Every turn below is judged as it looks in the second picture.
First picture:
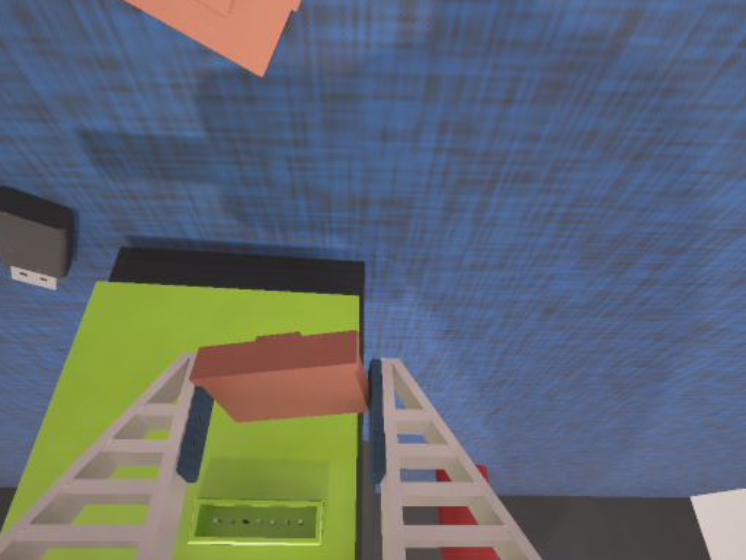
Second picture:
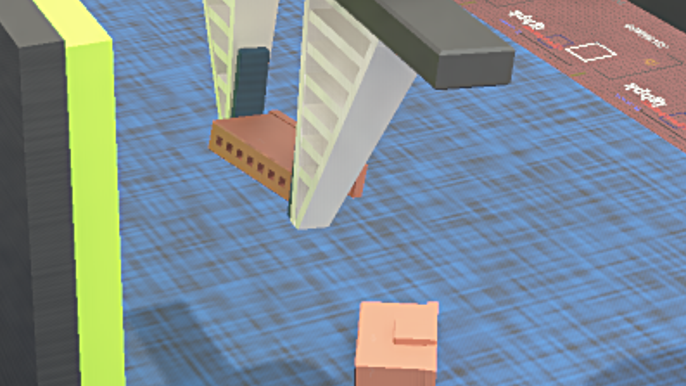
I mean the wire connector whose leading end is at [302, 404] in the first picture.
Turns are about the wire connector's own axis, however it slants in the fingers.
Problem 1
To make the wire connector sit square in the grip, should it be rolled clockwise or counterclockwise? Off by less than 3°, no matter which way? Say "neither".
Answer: neither
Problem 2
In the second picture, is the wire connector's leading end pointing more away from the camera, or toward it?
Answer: toward
